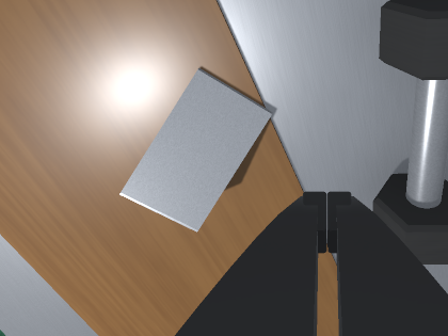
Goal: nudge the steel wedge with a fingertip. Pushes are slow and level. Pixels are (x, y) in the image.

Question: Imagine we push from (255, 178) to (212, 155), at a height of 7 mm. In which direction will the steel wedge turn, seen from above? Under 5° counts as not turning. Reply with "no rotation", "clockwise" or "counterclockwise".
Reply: counterclockwise
